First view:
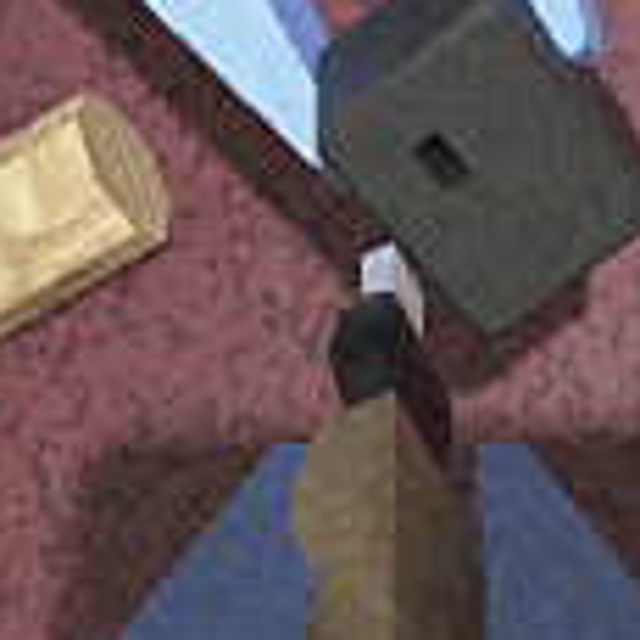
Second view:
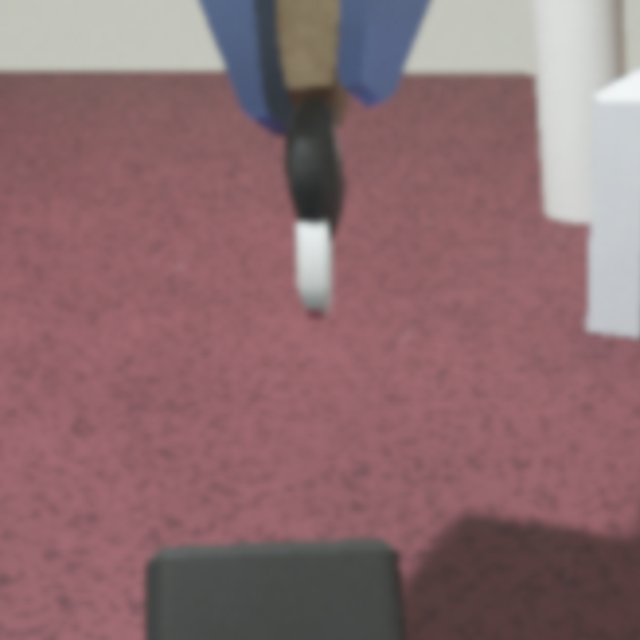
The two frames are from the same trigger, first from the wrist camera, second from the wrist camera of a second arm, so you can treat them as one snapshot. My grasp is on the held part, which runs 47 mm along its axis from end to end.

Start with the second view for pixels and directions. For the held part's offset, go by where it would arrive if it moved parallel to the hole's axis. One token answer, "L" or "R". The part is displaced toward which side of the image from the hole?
R
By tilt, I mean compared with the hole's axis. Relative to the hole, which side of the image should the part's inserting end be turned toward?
Right
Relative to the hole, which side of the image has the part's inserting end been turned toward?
Left
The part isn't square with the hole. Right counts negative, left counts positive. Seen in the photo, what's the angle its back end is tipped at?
-3.3°
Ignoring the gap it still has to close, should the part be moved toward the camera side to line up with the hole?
No
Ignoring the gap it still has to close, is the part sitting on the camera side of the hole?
Yes
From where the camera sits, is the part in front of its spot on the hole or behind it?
in front
